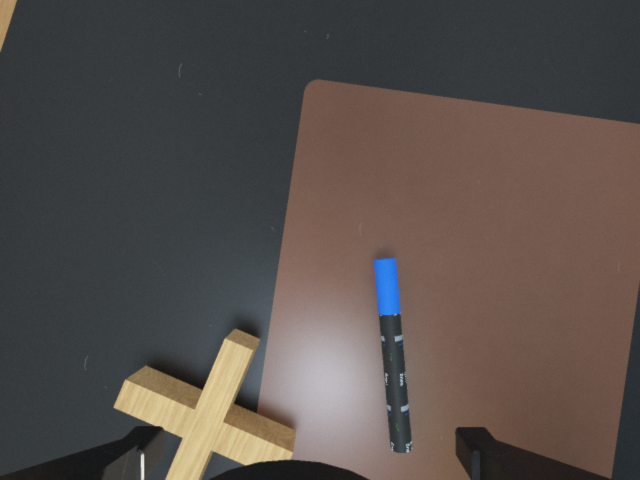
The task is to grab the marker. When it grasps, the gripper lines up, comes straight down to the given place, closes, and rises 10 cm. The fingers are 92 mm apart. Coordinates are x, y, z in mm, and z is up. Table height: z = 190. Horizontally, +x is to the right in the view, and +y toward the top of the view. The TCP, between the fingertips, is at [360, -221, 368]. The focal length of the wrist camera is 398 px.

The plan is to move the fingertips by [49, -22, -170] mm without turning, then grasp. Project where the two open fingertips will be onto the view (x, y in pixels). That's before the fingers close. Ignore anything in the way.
[323, 356] and [448, 356]

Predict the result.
It's held firmly, and lifts cleanly.

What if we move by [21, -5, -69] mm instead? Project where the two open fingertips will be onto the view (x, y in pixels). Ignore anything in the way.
[264, 381] and [452, 381]

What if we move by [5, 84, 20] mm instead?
[153, 167] and [496, 164]

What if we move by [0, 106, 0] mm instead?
[165, 109] and [454, 105]
